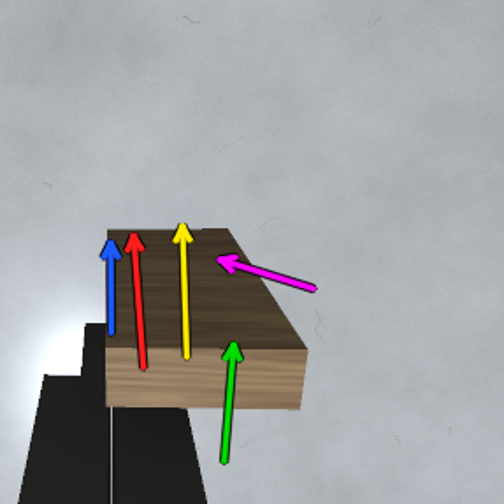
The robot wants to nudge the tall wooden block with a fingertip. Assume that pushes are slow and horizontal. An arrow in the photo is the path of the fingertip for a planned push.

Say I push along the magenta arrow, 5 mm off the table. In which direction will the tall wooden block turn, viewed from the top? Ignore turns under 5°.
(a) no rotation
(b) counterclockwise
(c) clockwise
a
